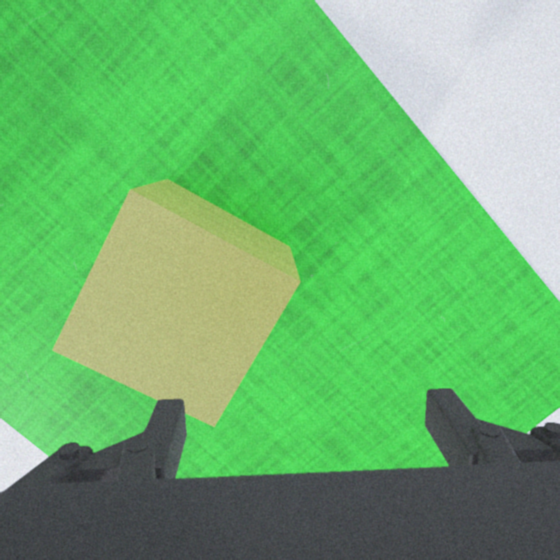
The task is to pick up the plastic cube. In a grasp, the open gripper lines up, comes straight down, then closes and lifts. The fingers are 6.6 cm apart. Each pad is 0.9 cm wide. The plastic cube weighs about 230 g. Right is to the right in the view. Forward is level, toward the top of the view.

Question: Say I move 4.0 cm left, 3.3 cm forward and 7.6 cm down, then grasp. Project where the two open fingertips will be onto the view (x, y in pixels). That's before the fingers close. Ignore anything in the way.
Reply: (111, 248) and (274, 243)

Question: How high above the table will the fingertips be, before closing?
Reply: 2.8 cm

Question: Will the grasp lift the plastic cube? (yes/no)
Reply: no

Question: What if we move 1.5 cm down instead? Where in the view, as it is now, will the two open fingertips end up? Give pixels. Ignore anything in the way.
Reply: (193, 392) and (409, 384)

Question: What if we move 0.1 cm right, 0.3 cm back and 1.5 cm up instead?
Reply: (182, 459) and (447, 448)

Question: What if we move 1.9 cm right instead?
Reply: (255, 416) and (491, 406)

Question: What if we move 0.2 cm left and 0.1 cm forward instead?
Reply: (179, 413) and (418, 403)
